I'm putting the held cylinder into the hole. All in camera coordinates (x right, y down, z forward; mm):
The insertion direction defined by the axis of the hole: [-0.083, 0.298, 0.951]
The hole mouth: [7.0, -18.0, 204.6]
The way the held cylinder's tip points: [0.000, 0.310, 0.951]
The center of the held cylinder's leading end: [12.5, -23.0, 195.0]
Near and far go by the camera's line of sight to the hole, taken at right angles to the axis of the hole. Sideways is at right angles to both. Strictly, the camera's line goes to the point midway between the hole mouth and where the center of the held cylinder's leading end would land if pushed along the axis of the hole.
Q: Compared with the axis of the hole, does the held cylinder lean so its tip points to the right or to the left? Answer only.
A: Right
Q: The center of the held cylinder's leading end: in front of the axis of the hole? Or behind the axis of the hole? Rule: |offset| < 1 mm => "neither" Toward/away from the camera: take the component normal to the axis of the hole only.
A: Behind
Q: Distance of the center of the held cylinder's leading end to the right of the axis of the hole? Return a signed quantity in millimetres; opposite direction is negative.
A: 3.8
